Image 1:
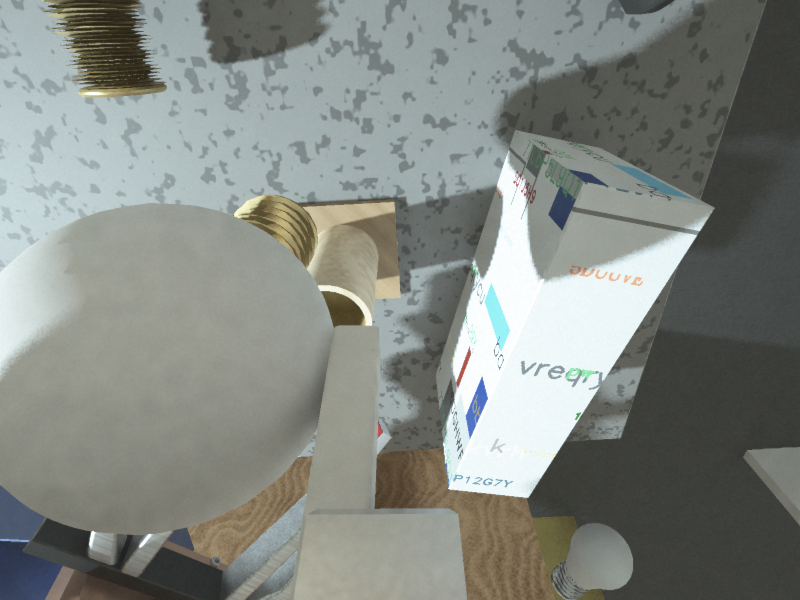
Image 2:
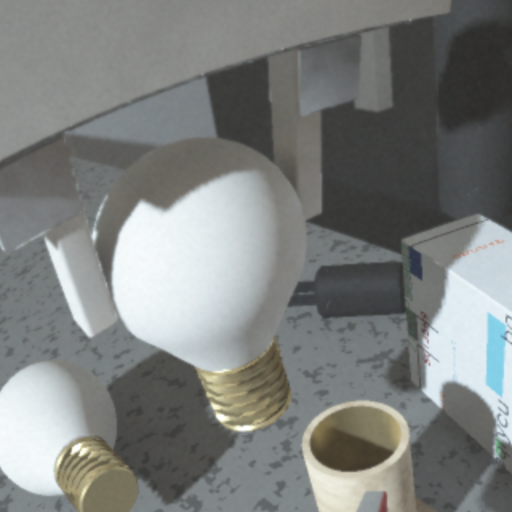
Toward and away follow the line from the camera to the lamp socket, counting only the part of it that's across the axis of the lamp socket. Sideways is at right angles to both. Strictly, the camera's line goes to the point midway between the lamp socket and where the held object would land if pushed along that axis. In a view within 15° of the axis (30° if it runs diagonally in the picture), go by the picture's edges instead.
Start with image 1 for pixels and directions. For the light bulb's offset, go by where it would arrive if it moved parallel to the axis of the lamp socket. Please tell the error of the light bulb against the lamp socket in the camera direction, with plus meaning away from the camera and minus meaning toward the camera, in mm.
-27 mm
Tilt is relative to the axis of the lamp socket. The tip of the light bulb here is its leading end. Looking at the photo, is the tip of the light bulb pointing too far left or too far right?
It's pointing too far right.
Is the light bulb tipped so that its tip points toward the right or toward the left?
Its tip points toward the right.
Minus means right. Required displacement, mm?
-26 mm
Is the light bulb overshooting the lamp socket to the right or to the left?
left
